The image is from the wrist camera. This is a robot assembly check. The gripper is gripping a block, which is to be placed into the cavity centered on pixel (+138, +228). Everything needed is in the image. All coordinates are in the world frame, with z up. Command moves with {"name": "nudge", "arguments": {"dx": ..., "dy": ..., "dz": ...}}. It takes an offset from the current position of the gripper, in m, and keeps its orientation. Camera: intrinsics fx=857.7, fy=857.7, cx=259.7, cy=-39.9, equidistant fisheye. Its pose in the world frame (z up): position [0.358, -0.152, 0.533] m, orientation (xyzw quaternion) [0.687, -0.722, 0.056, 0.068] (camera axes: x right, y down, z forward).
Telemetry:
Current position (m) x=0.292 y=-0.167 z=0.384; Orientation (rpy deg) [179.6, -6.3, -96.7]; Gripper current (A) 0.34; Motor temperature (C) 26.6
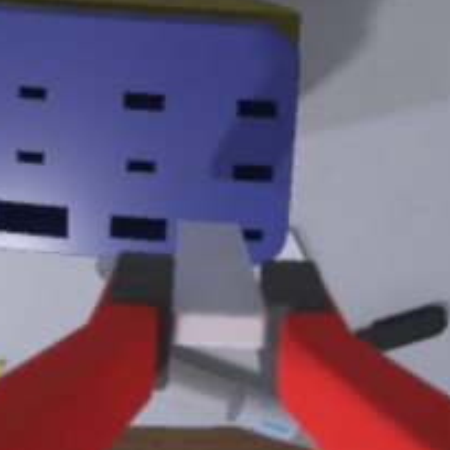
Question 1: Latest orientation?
[179.6, -6.3, -96.7]
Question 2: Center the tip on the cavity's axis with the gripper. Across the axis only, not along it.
{"name": "nudge", "arguments": {"dx": -0.005, "dy": 0.020, "dz": -0.002}}
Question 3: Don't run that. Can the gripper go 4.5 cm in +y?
{"name": "nudge", "arguments": {"dx": 0.000, "dy": 0.045, "dz": 0.000}}
